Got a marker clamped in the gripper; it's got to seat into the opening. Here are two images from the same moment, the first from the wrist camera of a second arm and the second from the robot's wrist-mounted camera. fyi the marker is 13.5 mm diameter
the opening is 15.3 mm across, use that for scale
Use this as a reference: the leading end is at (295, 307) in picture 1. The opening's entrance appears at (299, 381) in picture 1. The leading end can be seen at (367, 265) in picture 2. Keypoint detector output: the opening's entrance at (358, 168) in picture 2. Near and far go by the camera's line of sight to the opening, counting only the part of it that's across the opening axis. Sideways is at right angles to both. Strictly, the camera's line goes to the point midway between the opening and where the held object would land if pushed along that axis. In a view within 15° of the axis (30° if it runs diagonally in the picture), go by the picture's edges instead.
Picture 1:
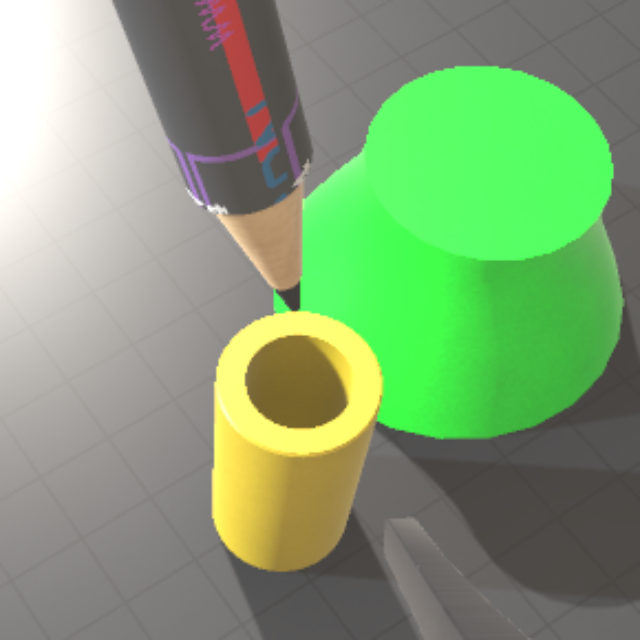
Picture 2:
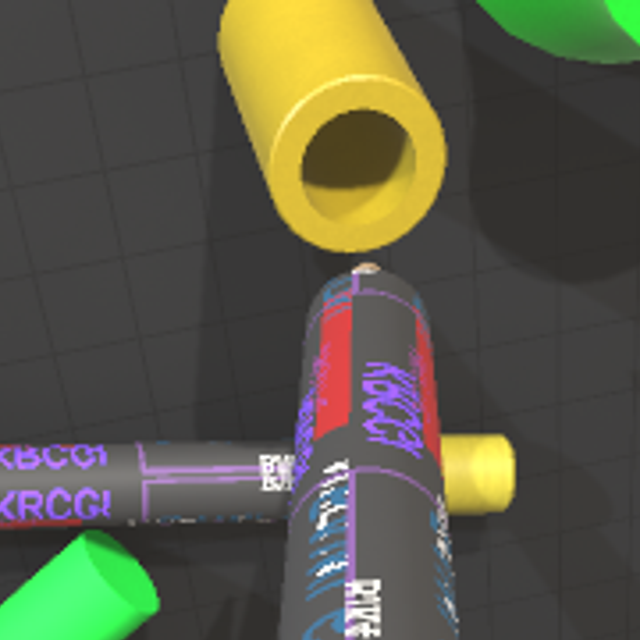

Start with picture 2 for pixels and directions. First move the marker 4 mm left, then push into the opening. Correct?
Not yet. That move goes the wrong way. Swing the marker's back end 6.5 degrees right and 14.9 degrees farther from the camera, pivoting on its leading end. Shift the marker 4 mm right. Then push it straight in.
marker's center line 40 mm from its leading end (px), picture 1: (207, 39)
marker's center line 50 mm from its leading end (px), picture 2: (368, 419)
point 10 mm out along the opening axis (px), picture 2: (375, 203)
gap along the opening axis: 22 mm
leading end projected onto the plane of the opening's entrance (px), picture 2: (331, 182)
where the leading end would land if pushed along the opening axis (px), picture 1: (282, 400)
